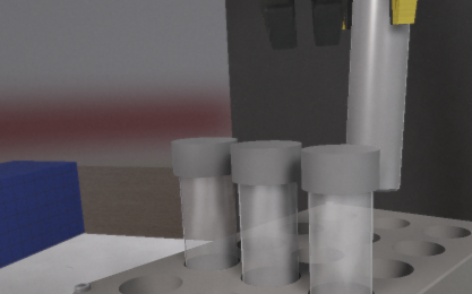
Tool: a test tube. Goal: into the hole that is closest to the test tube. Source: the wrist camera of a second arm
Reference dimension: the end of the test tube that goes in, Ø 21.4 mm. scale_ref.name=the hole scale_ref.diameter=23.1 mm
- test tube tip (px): (371,188)
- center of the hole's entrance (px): (384,268)
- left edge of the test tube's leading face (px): (346,187)
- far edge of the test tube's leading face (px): (371,186)
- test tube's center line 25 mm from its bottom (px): (375,123)
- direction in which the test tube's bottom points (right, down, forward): [-0.04, 0.99, 0.14]
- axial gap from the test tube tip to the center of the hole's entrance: 30.7 mm
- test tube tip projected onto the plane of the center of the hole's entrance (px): (370,263)

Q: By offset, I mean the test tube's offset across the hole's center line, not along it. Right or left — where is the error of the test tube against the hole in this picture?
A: Left

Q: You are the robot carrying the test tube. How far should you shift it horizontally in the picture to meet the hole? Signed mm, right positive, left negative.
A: +5.1 mm

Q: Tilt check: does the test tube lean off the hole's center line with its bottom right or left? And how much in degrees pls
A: left, 3°

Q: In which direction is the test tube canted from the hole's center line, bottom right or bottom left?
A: left

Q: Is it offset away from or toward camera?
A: Away

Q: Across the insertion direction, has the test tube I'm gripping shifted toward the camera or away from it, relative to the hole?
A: It has shifted away from the camera.

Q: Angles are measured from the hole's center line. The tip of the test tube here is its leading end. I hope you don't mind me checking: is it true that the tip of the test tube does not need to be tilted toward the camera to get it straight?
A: Yes
